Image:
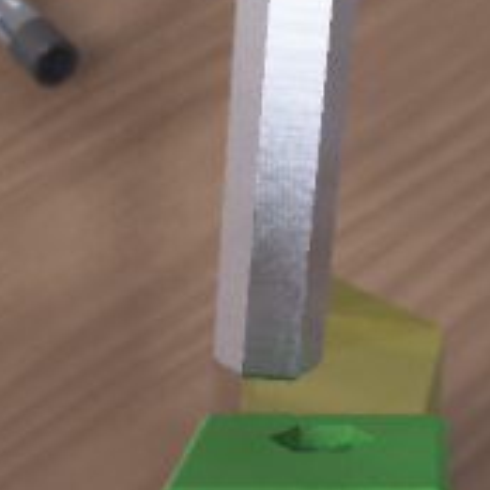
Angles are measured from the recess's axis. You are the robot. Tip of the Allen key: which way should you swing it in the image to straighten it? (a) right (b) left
a

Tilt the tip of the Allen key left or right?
Right

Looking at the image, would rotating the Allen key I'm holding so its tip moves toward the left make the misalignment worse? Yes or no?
Yes

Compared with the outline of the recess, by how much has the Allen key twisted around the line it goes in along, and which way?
Anticlockwise, 9°.

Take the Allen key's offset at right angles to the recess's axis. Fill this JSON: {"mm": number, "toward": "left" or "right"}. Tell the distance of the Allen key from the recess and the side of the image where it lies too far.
{"mm": 4.9, "toward": "left"}

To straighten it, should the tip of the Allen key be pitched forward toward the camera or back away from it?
The tip should be pitched forward toward the camera.

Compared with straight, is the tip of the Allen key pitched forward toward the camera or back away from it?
The tip is pitched back away from the camera.

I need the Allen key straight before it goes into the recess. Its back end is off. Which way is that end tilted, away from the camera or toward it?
Toward the camera.
